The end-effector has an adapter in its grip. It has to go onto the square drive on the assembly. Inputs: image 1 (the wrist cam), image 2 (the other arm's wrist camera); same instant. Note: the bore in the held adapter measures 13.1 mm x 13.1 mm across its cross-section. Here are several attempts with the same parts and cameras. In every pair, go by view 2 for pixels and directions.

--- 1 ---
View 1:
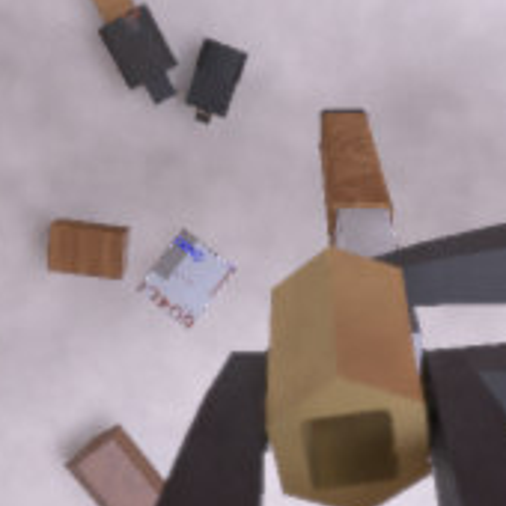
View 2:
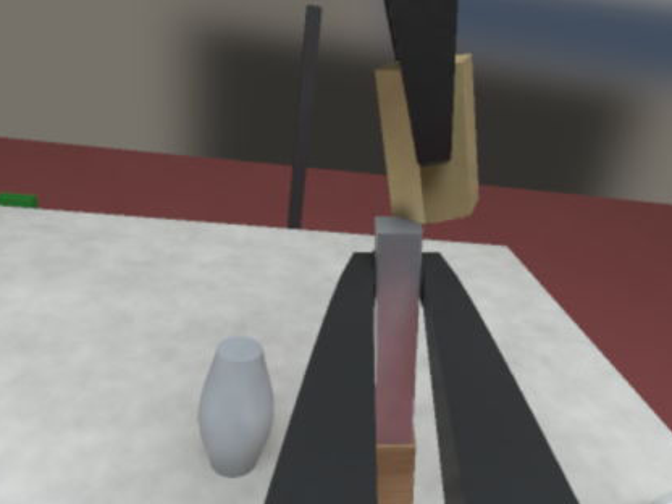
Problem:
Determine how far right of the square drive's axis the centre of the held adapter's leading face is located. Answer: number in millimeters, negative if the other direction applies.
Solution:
10.4
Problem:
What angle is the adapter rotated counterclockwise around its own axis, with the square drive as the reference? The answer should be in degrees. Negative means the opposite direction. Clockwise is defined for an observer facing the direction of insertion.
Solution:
10
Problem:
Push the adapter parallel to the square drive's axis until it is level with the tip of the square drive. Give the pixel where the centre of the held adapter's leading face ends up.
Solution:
[435, 213]

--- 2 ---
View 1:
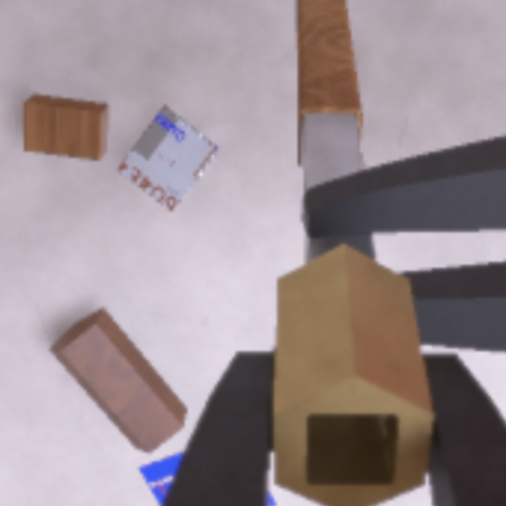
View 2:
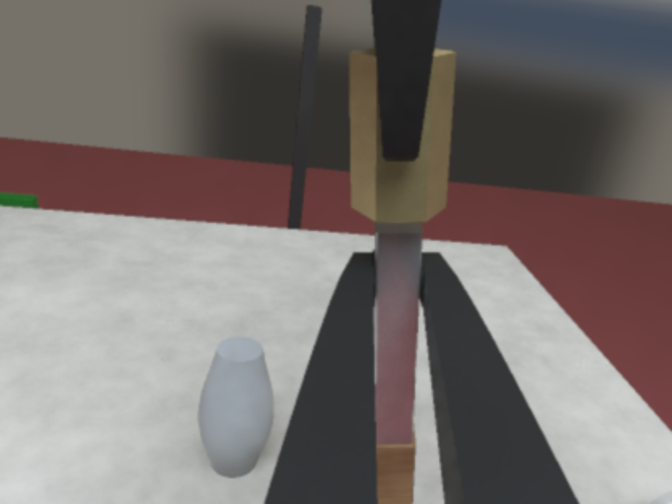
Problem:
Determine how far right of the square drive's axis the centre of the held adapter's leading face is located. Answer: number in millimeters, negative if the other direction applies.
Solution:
0.0
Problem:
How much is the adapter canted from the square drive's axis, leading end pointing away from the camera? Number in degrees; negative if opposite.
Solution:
0
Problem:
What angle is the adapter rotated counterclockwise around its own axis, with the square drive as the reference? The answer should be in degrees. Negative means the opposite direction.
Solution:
0
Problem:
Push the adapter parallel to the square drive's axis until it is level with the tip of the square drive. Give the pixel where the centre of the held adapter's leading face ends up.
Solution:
[398, 224]

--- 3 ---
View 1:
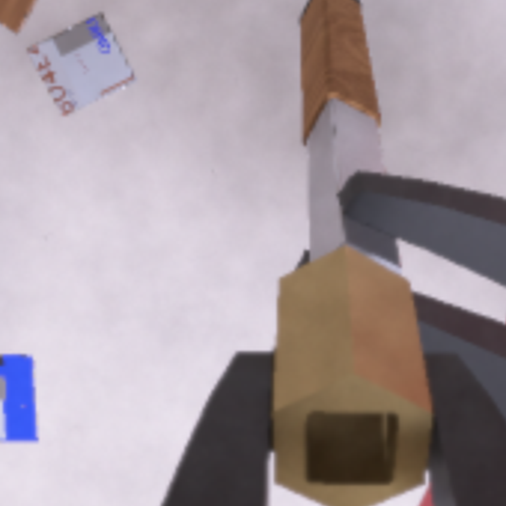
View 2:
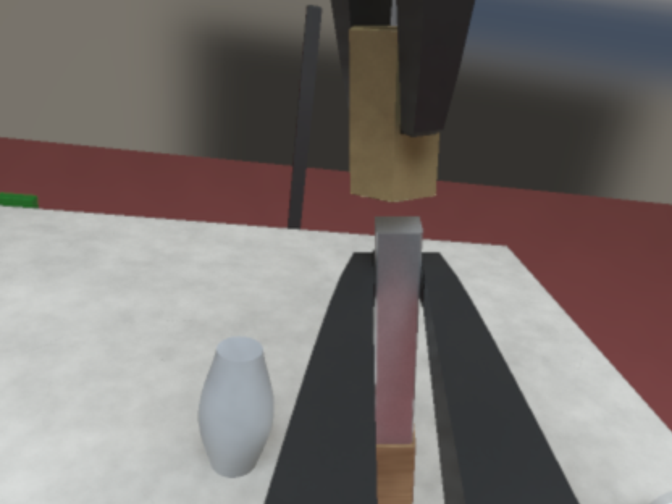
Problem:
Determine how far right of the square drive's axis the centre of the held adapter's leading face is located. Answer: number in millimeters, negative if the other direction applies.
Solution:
-1.7
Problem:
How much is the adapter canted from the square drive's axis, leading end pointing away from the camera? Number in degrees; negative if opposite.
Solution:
-1
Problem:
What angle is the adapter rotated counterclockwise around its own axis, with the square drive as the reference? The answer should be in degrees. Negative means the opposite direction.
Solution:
27
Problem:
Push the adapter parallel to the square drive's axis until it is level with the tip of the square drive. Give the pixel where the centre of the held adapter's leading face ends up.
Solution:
[392, 221]
